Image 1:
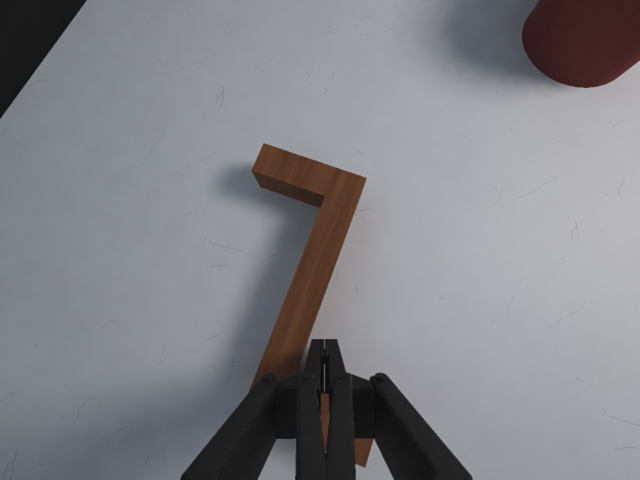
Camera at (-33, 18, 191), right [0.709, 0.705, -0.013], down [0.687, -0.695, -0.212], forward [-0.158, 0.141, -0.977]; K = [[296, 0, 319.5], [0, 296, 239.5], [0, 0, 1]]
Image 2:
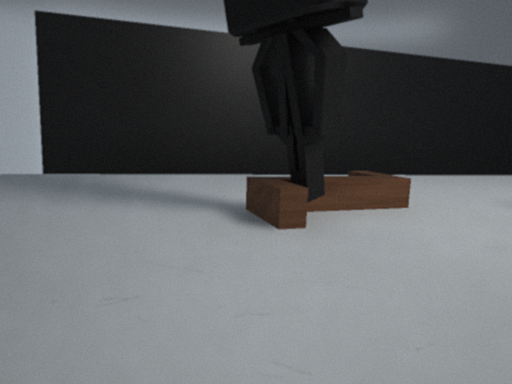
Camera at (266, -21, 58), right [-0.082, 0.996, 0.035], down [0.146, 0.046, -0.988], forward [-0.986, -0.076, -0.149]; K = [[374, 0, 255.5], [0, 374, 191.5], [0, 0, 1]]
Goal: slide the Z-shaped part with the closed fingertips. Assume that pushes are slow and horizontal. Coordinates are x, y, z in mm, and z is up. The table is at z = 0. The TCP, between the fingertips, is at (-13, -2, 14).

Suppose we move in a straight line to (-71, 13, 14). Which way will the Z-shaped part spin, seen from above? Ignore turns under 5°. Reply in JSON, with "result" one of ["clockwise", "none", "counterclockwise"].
{"result": "clockwise"}
